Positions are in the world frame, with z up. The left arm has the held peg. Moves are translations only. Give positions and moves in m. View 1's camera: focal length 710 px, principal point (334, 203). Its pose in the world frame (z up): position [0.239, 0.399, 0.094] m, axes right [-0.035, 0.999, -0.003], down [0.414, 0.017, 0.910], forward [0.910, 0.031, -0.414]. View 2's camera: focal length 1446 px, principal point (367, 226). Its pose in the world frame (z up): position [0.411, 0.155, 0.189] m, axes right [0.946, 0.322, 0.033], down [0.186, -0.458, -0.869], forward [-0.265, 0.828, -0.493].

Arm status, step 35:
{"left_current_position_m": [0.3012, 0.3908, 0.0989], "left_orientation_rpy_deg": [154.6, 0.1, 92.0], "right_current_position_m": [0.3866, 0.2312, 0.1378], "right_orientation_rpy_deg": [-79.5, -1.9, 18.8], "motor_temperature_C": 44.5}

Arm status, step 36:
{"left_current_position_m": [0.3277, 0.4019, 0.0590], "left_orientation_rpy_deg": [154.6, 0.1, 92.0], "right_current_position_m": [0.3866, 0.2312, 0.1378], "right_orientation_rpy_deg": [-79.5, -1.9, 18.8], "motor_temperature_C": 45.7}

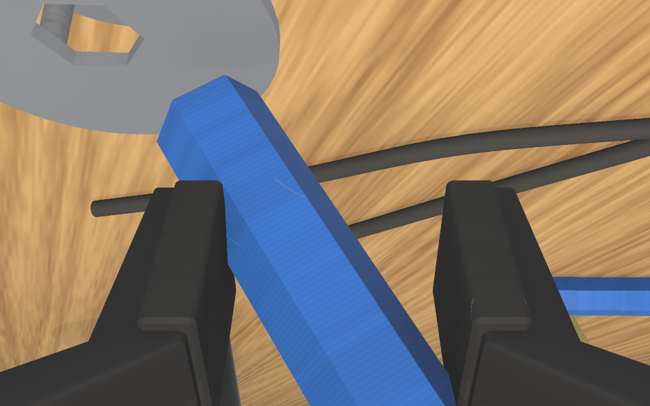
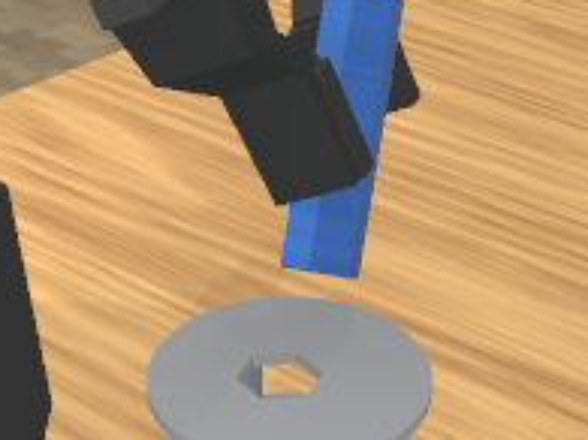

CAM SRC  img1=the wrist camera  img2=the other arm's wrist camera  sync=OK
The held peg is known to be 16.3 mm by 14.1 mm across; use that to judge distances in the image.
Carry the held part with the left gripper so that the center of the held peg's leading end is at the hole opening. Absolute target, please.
[0.3267, 0.3834, 0.0466]
